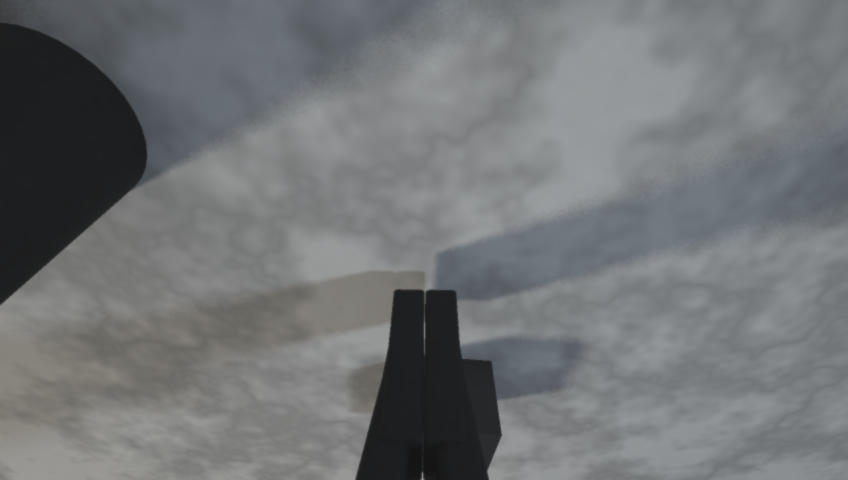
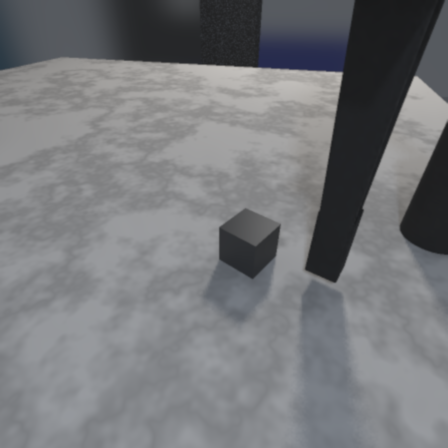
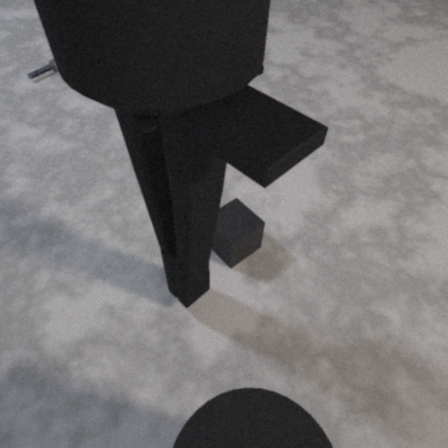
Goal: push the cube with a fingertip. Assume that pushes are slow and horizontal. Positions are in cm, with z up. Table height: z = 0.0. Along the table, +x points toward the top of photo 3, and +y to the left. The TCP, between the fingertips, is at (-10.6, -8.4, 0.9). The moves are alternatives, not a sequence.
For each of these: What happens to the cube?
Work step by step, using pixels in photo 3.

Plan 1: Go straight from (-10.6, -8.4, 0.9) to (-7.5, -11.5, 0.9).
Center of mass: (233, 232)
Path: (189, 289) to (243, 244)
Looking along the push, its line passes 0.9 cm right of the center of mass.
Pushing on the right turns it counterclockwise.
Answer: It slides, and turns counterclockwise by about 30° (seen from above).

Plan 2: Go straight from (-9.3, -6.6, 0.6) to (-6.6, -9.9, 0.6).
Center of mass: (233, 232)
Path: (161, 272) to (218, 236)
Looking along the push, its line passes 0.8 cm left of the center of mass.
Pushing on the left turns it clockwise.
Answer: It slides, and turns clockwise by about 15° (seen from above).

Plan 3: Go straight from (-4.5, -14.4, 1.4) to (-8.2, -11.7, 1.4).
Center of mass: (233, 232)
Path: (285, 204) to (248, 250)
Looking along the push, its line passes 1.5 cm left of the center of mass.
Pushing on the left turns it clockwise.
Answer: It slides, and turns clockwise by about 55° (seen from above).
